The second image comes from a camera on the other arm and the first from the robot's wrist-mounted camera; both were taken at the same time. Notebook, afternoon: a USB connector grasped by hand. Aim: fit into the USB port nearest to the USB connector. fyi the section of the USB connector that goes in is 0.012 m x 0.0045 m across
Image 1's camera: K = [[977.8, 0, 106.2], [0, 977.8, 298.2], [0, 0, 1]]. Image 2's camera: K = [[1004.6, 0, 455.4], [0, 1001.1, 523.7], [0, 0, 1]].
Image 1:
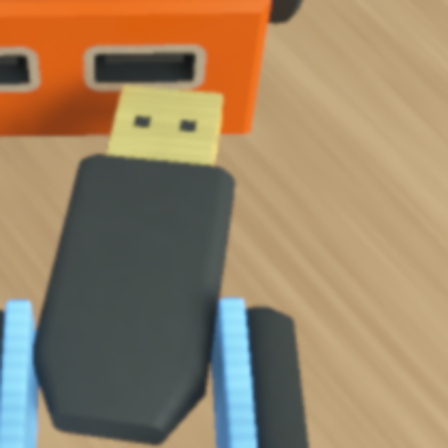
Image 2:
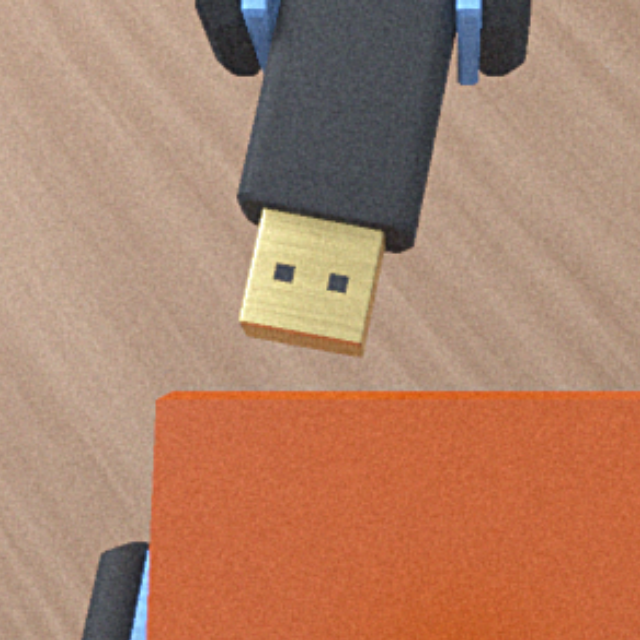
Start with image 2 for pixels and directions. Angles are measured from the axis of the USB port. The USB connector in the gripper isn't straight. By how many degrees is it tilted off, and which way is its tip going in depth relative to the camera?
2°, tip away from the camera
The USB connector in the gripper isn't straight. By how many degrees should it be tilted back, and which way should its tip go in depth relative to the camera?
2°, tip toward the camera
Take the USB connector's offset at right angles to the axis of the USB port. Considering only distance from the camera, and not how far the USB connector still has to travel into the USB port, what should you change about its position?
Move it farther from the camera
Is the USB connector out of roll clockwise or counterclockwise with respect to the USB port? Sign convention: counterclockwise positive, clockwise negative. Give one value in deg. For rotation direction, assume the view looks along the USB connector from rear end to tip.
3
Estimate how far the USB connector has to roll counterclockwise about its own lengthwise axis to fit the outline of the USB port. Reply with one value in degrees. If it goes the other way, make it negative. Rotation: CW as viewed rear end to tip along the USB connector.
-3
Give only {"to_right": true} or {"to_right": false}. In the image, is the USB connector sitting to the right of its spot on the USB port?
{"to_right": false}
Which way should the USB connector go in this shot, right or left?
It should go right.
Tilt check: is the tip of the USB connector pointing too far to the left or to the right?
left
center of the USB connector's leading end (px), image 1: (172, 101)
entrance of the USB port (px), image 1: (144, 67)
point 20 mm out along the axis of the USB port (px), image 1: (147, 194)
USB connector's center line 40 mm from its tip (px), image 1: (113, 398)
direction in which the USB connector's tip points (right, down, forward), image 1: [0.18, -0.83, 0.52]
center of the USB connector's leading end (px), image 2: (301, 341)
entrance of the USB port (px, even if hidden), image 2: (334, 414)
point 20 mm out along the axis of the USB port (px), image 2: (338, 223)
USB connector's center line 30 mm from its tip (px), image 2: (360, 63)
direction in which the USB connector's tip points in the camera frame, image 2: [-0.18, 0.97, -0.14]
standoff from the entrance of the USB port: 7 mm
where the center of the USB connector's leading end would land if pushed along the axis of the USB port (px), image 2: (300, 411)
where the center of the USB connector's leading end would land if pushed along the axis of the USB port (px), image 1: (170, 59)
